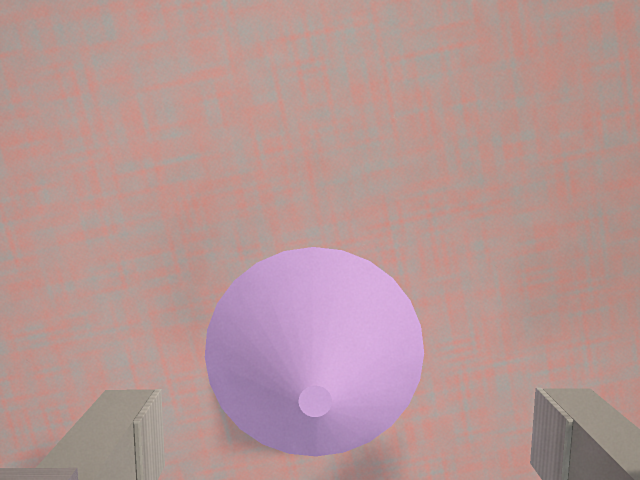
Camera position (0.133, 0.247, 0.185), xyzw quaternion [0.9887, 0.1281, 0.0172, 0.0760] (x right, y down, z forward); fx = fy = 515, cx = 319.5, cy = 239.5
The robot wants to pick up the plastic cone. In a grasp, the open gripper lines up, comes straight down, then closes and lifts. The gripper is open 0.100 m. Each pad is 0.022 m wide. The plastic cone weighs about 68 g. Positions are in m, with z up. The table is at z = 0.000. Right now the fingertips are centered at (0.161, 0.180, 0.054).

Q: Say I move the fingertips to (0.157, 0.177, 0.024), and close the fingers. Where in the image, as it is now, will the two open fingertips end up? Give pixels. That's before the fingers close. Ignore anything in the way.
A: (177, 383) and (479, 382)

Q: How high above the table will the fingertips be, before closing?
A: 0.024 m

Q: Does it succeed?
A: No.

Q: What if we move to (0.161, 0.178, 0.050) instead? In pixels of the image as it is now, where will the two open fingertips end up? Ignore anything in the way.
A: (166, 425) and (523, 423)

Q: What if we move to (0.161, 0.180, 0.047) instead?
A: (171, 413) and (521, 412)

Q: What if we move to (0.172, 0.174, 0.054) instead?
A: (199, 455) and (563, 453)
